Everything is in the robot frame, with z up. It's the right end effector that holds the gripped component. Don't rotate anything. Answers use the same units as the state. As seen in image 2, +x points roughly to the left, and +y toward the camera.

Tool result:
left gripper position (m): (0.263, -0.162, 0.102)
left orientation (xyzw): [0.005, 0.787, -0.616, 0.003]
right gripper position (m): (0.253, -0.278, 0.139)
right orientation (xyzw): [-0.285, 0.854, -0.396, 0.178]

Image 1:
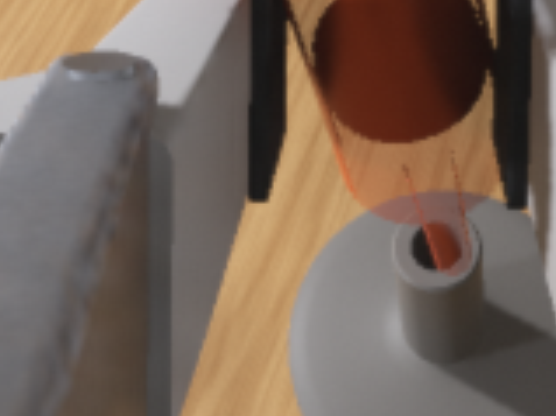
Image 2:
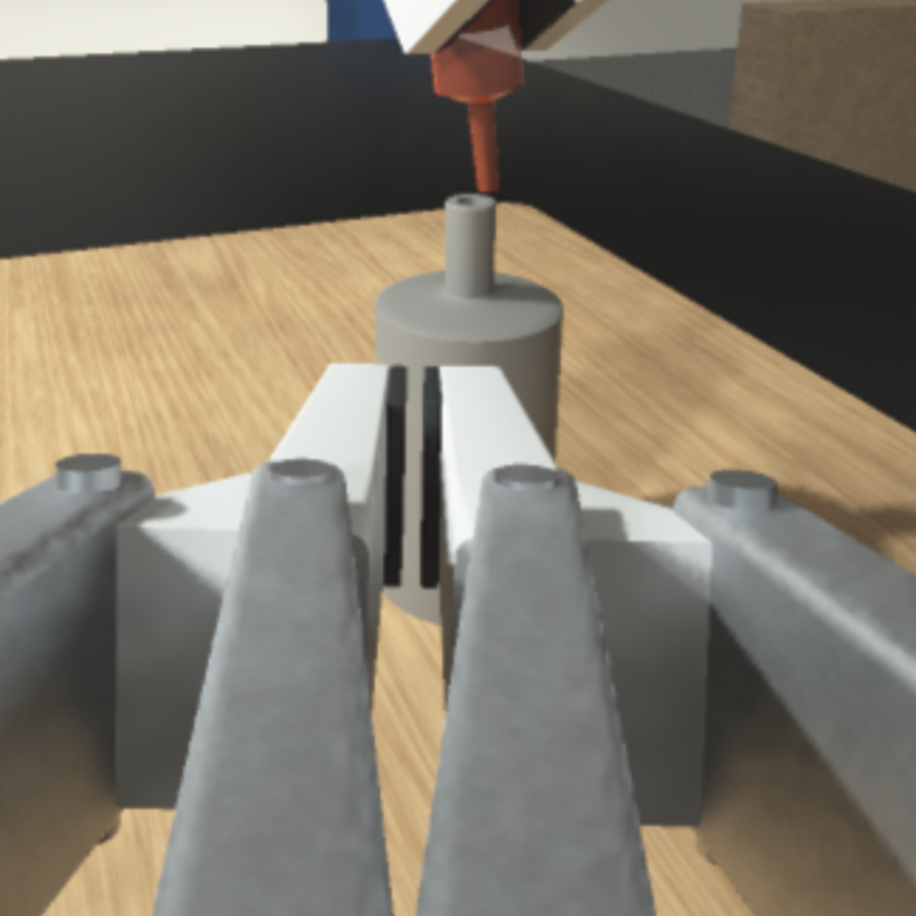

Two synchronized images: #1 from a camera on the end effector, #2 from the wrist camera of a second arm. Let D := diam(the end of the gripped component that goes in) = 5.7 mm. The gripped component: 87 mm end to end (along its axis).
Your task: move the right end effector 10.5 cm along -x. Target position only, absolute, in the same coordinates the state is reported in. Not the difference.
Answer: (0.148, -0.278, 0.139)
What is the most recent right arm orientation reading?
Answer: [-0.285, 0.854, -0.396, 0.178]
